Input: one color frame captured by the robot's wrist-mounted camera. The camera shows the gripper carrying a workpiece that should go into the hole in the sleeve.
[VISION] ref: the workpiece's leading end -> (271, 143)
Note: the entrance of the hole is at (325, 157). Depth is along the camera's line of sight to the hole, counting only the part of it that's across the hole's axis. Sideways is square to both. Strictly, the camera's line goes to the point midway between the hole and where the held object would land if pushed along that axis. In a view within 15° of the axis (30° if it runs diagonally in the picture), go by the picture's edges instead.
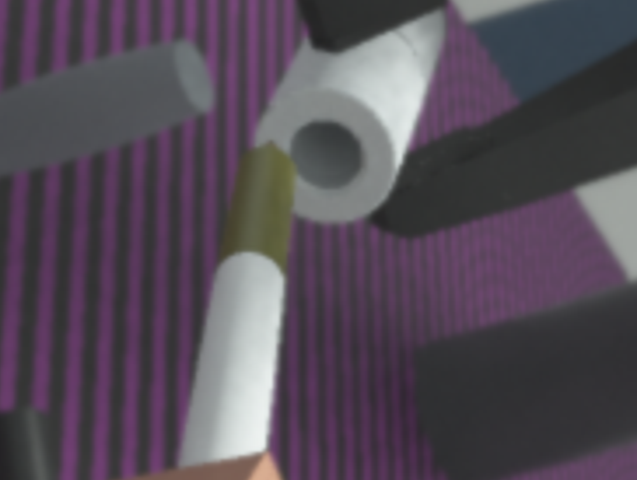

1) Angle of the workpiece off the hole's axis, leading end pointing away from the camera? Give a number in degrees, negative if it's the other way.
5

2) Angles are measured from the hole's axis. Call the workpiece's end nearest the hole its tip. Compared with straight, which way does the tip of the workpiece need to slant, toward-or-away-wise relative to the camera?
Toward the camera
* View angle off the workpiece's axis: 19 deg
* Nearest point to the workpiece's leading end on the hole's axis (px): (318, 173)
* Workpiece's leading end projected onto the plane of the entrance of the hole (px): (279, 127)

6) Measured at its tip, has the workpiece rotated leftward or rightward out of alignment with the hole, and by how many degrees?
Leftward, 6°

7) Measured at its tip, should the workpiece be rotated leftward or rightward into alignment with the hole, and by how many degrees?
Rightward, 6°
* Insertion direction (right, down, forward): [-0.01, -0.51, 0.86]

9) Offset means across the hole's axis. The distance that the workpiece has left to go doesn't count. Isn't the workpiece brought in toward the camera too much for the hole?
Yes
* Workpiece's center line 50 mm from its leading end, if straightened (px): (186, 306)
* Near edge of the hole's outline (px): (340, 126)

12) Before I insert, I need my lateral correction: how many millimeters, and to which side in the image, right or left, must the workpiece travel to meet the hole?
7 mm, right

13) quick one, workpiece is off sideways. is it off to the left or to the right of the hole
to the left
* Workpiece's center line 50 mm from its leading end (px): (247, 295)
